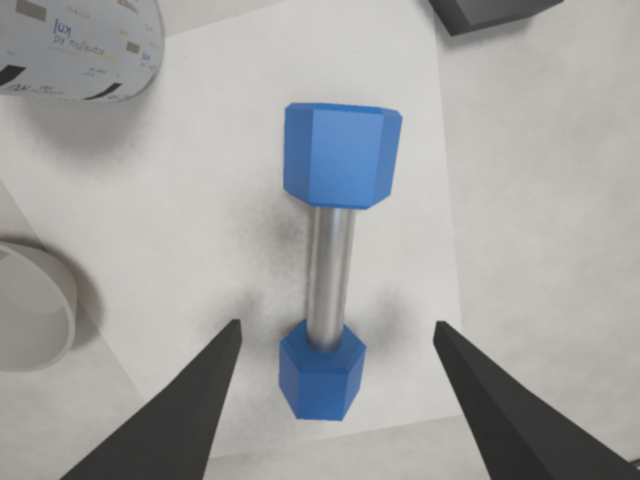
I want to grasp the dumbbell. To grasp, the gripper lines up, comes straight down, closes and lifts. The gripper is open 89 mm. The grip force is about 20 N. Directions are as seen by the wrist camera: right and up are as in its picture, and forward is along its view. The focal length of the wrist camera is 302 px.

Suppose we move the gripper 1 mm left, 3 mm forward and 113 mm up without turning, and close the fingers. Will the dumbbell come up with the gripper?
No

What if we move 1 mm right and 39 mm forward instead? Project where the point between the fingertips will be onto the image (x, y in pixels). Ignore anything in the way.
[336, 310]

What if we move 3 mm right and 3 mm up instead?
[344, 324]

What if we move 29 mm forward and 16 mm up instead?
[335, 286]

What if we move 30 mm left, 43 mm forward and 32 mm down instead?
[283, 361]

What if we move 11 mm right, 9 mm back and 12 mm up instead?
[363, 309]

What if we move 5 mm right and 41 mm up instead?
[350, 240]

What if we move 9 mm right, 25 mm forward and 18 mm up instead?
[352, 282]

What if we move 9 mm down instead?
[338, 349]
